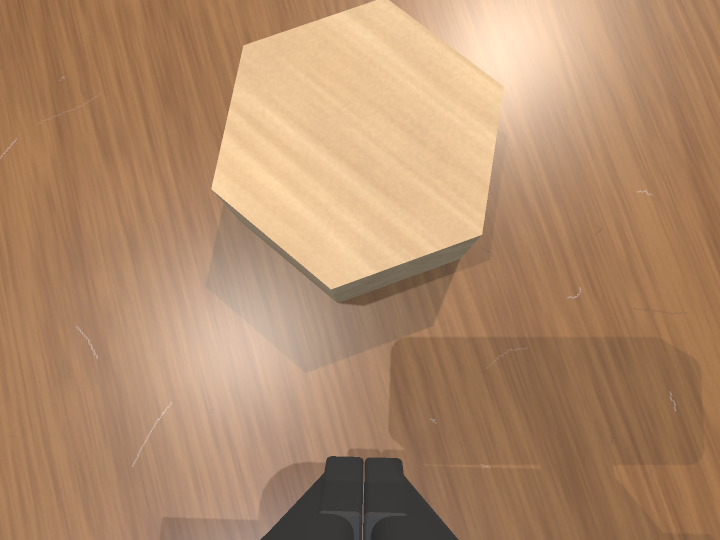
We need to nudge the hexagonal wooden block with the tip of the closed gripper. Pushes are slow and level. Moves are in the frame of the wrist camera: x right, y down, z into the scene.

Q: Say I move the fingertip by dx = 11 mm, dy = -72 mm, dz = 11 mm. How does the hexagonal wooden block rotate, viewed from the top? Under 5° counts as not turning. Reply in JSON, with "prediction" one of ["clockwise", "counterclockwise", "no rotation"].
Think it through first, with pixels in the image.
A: The push goes from (363, 497) to (413, 161).
In the image, it goes mostly up.
The center of mass is at (359, 160).
The push's line passes right of the center of mass.
Pushing up, right of the center of mass, turns it counterclockwise.
Answer: {"prediction": "counterclockwise"}

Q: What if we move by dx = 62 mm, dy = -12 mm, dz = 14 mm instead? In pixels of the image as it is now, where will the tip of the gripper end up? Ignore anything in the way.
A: (628, 420)

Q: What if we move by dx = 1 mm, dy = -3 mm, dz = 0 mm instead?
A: (366, 480)

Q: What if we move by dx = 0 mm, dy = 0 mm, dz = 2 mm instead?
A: (363, 493)
